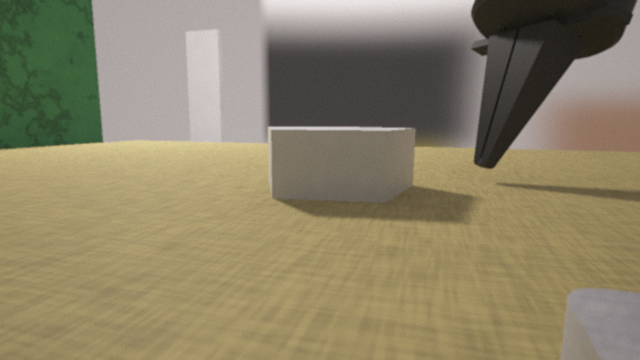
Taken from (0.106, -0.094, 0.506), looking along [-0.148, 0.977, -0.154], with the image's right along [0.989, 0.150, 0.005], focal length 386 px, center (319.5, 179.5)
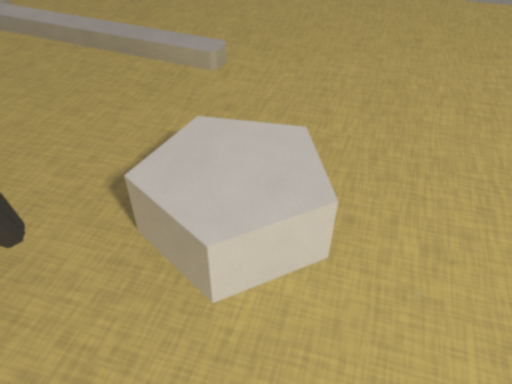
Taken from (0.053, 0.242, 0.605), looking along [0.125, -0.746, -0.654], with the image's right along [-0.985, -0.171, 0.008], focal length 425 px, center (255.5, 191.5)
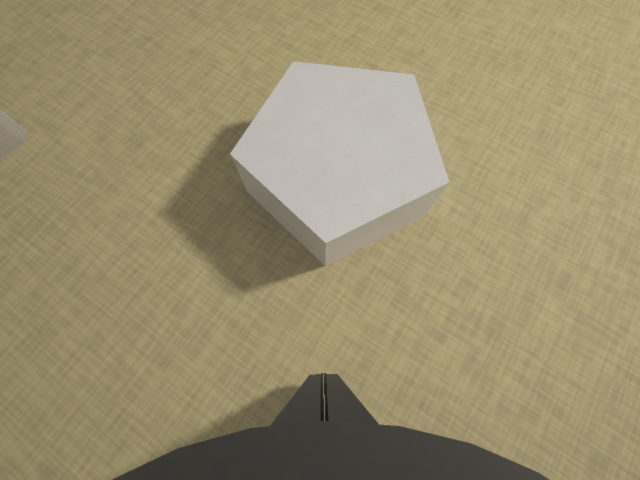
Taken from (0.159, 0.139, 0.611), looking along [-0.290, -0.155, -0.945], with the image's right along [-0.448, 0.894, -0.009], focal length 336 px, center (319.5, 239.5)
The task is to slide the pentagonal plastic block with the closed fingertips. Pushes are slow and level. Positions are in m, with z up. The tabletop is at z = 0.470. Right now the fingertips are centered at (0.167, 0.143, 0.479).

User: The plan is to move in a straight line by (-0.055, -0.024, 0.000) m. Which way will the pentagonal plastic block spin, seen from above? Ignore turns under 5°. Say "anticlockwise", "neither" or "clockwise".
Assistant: neither
